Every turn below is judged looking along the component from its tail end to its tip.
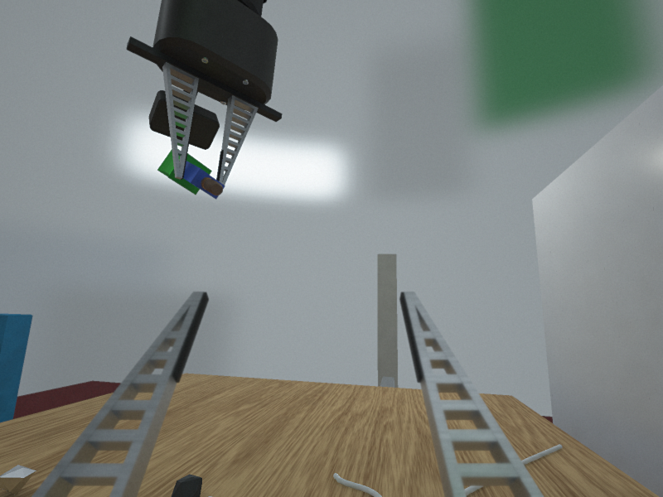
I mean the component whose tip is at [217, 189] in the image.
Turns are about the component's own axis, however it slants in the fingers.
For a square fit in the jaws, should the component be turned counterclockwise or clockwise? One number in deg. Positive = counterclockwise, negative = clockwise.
-18
